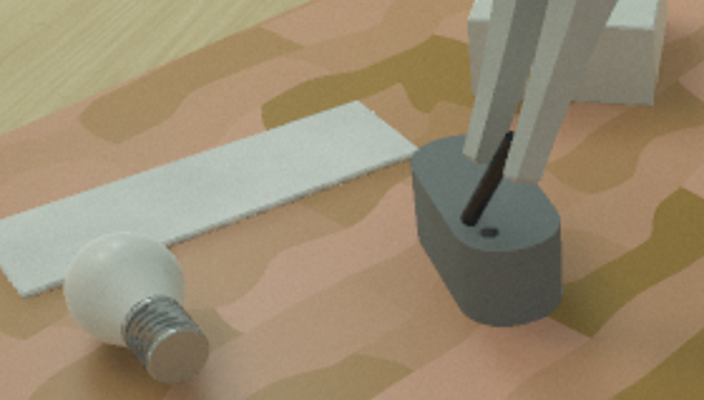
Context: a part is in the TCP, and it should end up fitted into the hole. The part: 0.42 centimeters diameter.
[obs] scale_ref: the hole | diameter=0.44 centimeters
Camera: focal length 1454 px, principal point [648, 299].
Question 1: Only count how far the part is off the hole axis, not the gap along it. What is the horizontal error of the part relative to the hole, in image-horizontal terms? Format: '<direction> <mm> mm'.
left 4.4 mm

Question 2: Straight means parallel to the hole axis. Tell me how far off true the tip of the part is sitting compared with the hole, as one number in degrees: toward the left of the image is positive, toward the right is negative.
22°

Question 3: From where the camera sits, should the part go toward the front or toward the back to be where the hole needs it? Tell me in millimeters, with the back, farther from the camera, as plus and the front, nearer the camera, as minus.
-4.1 mm

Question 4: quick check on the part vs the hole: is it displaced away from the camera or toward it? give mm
away from the camera, 4.1 mm

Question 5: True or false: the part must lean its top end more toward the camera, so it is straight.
False
